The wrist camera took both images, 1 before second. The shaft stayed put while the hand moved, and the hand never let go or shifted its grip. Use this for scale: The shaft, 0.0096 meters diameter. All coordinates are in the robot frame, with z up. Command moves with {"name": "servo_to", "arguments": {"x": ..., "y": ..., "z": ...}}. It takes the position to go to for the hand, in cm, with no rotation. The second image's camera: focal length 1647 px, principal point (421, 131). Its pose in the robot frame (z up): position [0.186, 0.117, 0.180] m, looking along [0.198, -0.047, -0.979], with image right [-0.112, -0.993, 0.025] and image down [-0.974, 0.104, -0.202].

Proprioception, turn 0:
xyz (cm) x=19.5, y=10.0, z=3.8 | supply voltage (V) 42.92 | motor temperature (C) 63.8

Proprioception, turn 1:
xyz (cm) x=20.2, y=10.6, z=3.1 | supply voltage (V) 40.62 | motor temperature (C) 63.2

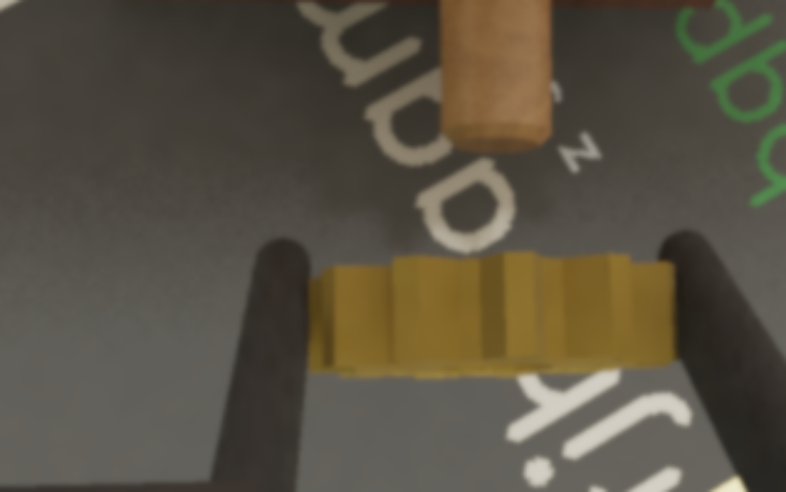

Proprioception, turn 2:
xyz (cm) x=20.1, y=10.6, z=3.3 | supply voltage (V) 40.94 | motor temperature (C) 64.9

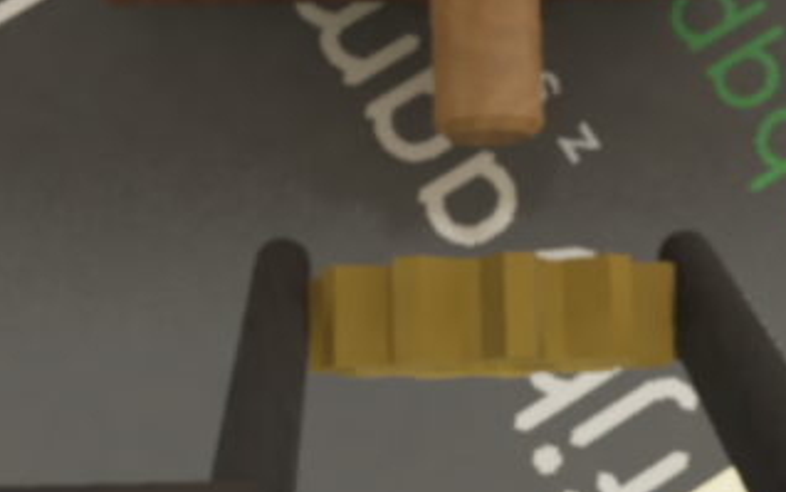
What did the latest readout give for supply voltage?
40.94 V

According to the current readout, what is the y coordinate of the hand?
10.6 cm

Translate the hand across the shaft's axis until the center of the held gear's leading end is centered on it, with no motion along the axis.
{"name": "servo_to", "arguments": {"x": 20.1, "y": 10.6, "z": 3.3}}

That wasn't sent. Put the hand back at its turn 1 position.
{"name": "servo_to", "arguments": {"x": 20.2, "y": 10.6, "z": 3.1}}

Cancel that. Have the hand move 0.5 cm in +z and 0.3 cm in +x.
{"name": "servo_to", "arguments": {"x": 20.4, "y": 10.6, "z": 3.8}}
